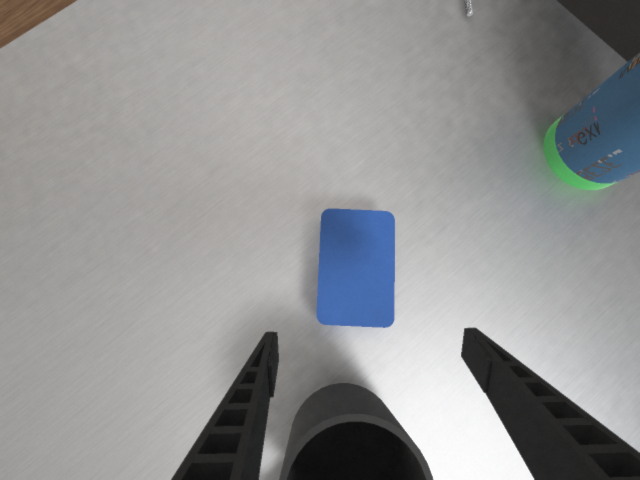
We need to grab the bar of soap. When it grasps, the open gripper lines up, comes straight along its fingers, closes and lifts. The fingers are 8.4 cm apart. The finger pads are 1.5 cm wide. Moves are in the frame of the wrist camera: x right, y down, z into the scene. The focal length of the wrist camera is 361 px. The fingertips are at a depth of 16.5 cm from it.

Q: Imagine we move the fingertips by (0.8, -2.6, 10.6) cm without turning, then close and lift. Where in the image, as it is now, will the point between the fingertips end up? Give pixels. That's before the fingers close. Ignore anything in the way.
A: (361, 268)

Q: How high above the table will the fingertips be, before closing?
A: 0.8 cm

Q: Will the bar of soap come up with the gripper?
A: Yes
